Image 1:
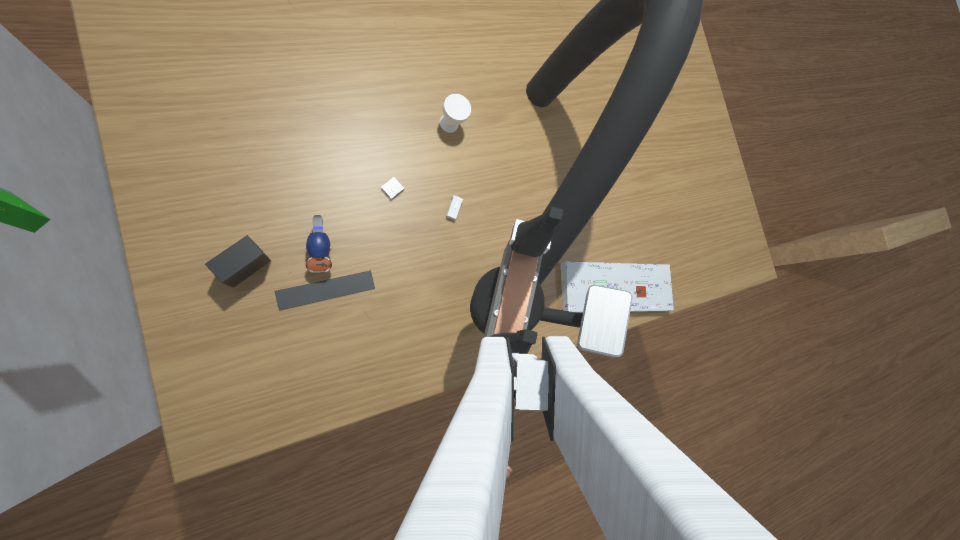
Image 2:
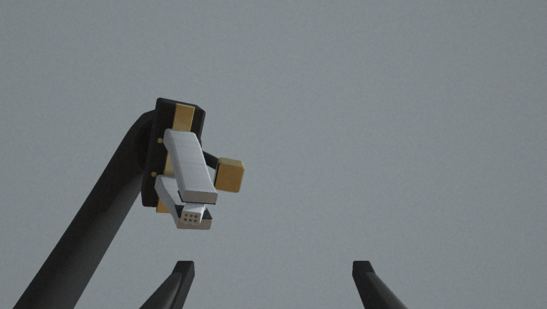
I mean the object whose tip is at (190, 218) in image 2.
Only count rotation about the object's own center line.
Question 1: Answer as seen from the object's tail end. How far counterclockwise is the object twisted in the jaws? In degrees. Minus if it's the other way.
-3
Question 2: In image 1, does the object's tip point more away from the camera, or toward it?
away
